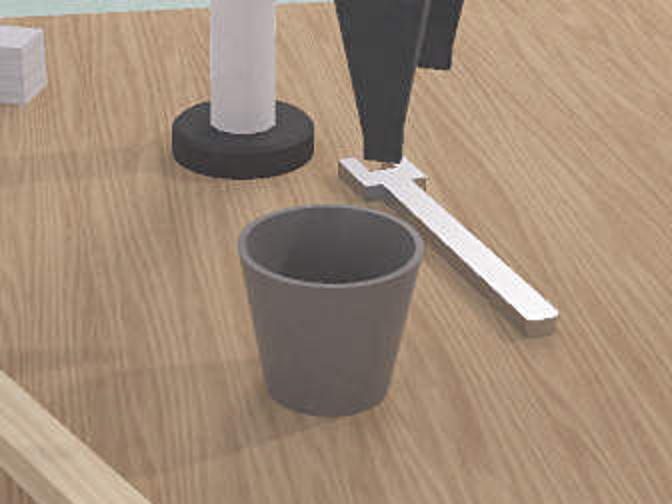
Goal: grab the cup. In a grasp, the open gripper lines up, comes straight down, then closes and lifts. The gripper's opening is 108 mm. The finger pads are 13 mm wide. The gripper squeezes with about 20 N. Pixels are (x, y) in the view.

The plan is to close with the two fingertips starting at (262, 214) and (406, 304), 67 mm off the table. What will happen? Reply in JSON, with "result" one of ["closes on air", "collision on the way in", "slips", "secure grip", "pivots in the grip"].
{"result": "secure grip"}
